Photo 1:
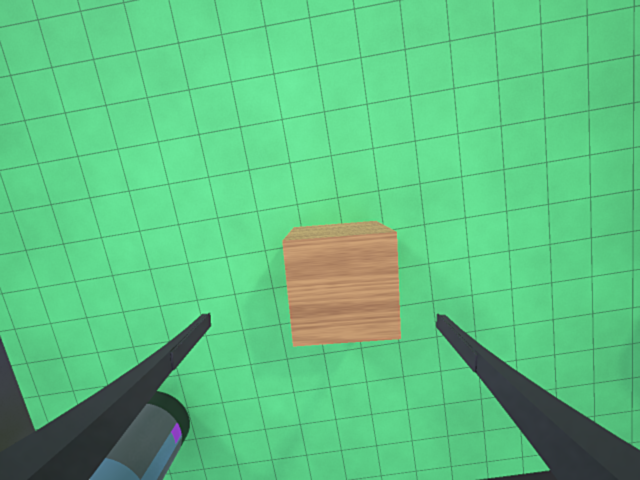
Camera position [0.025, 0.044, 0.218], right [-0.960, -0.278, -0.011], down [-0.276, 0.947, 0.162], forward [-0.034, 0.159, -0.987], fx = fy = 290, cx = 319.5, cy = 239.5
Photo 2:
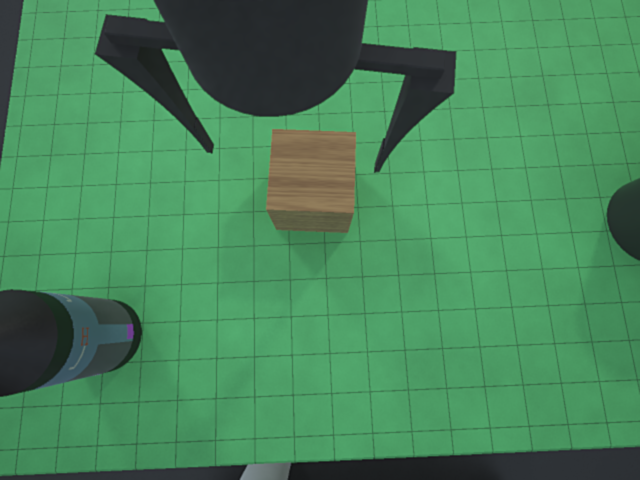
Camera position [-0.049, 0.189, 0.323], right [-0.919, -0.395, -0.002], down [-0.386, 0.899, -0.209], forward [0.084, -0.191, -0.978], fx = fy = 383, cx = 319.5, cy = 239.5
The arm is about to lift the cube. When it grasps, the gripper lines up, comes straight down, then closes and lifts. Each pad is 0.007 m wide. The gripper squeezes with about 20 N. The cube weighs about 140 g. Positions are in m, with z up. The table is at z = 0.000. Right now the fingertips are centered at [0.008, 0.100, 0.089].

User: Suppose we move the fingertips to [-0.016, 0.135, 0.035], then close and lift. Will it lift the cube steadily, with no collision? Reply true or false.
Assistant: false

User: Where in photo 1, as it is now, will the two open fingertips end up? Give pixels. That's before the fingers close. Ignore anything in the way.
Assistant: [265, 339] and [421, 340]

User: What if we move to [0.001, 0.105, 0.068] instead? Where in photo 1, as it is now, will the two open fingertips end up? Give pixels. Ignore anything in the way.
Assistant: [236, 314] and [430, 315]

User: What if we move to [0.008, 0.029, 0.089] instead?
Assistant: [247, 169] and [493, 169]

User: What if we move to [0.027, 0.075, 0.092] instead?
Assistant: [180, 258] and [417, 258]

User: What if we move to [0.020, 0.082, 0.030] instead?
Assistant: [234, 250] and [394, 250]

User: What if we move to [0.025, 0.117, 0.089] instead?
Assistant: [170, 341] and [391, 342]

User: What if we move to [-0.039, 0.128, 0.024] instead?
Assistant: [301, 332] and [450, 333]

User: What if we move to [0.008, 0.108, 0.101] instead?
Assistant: [196, 346] and [441, 348]
